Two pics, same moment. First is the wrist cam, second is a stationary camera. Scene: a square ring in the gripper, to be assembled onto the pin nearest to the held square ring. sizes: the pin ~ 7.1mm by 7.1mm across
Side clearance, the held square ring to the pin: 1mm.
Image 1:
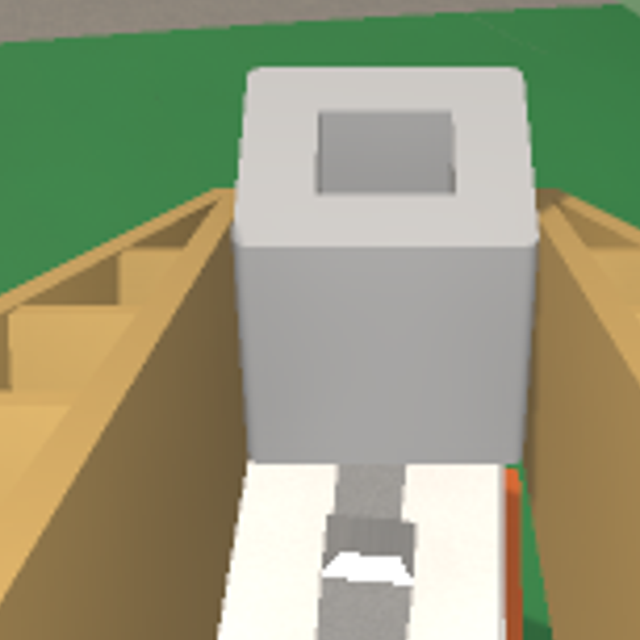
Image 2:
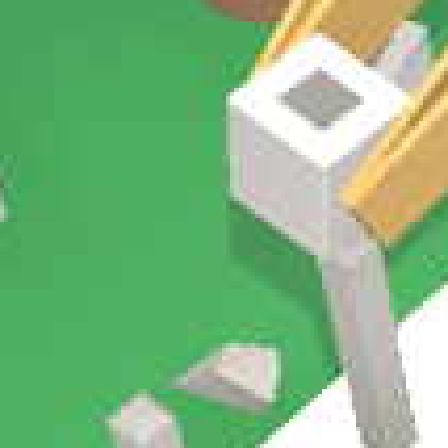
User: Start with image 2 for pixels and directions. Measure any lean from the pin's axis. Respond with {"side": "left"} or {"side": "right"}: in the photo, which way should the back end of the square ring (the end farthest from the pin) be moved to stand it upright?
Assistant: {"side": "left"}

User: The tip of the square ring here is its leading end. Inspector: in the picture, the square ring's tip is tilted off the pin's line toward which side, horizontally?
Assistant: Left

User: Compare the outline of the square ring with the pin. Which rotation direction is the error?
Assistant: Counterclockwise

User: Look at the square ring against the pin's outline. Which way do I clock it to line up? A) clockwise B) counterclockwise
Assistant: A

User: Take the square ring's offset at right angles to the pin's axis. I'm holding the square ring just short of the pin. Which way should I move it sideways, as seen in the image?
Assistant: Right.

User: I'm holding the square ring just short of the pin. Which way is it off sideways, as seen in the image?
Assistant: Left.

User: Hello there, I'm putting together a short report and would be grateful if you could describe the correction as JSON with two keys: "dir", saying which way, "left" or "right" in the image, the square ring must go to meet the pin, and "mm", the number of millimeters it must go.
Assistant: {"dir": "right", "mm": 2}

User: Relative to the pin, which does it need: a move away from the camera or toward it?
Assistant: away
